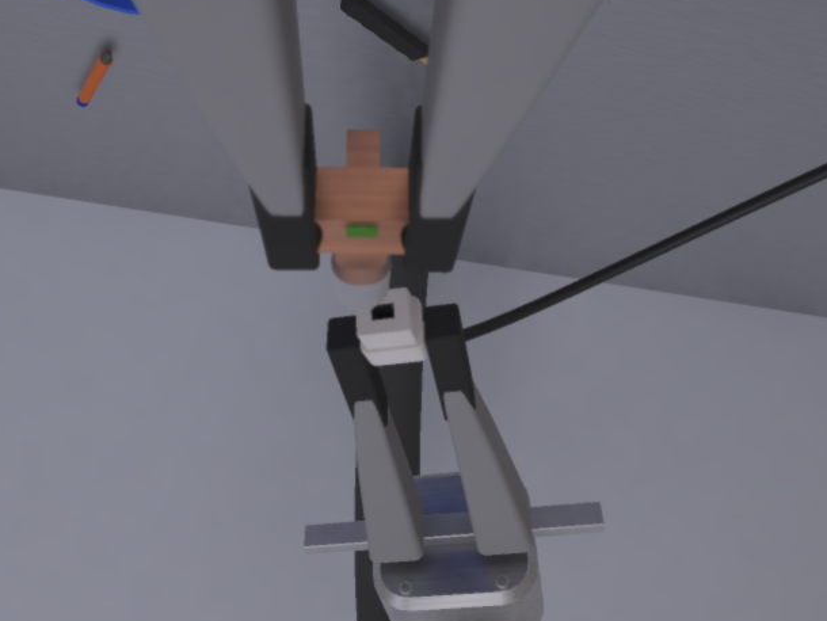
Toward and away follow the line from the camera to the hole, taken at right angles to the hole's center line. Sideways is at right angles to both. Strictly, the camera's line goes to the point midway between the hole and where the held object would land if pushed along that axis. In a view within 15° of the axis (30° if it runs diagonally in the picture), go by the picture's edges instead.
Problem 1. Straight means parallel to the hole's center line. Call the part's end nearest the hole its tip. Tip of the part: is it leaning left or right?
Left.
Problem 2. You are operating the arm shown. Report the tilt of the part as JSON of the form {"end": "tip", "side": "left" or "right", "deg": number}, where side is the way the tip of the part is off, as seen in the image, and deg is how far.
{"end": "tip", "side": "left", "deg": 11}
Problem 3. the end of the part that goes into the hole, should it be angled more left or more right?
right
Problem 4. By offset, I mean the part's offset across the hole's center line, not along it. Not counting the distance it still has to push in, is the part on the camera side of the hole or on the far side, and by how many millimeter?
On the camera side, 3.7 mm.
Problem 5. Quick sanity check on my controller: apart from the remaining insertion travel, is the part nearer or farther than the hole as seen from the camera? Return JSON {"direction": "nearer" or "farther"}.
{"direction": "nearer"}
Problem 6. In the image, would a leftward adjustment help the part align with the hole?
No
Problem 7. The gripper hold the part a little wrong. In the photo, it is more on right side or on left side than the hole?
Left side
